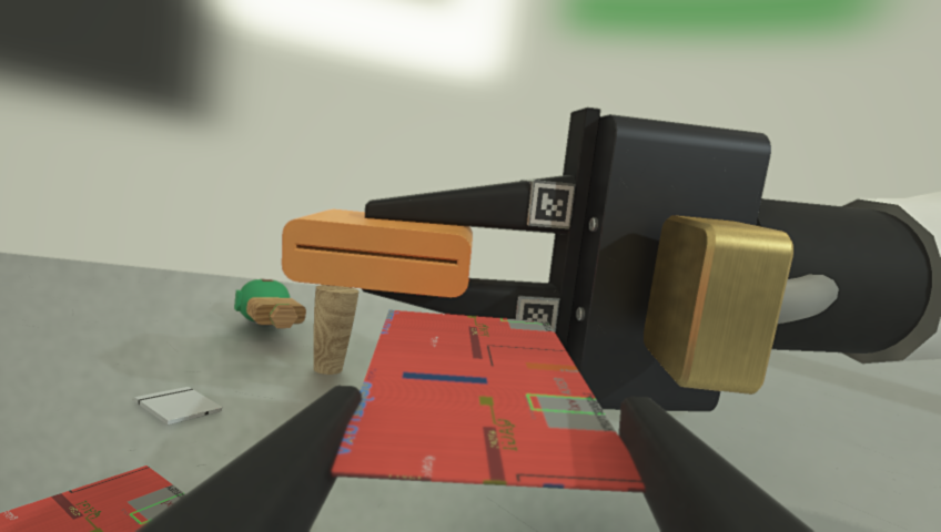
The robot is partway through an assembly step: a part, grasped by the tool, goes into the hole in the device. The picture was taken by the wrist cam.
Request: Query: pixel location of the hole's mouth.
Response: (376, 254)

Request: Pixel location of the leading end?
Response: (469, 317)

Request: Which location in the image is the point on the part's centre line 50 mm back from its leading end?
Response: (479, 384)

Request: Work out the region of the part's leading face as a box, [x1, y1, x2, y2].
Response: [393, 309, 543, 324]

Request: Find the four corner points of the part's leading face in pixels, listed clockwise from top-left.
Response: (393, 309), (543, 321), (543, 324), (393, 312)

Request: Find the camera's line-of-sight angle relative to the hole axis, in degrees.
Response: 15 degrees

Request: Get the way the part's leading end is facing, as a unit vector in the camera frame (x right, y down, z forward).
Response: [-0.05, -0.22, 0.97]

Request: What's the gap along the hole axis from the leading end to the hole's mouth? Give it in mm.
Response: 2.1 mm

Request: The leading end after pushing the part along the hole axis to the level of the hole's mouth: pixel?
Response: (469, 315)

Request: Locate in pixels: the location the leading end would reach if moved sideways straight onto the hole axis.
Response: (375, 255)

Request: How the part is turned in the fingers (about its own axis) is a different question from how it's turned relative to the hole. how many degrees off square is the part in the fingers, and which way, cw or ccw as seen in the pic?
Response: 5° cw

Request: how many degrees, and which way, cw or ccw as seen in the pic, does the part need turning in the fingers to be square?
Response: 5° ccw

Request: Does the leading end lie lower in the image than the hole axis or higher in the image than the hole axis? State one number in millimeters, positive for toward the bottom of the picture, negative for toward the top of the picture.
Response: +20.9

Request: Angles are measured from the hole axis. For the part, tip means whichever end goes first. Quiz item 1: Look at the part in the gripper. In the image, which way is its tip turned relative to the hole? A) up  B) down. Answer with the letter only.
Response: A

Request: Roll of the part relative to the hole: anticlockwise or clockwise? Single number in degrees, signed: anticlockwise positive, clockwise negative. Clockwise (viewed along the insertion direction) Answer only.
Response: 0

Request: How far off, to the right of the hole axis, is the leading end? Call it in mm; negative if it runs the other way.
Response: +31.2

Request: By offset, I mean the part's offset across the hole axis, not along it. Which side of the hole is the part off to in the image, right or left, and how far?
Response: Right, 31.2 mm

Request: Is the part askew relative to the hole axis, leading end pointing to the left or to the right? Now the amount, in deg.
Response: left, 4 degrees
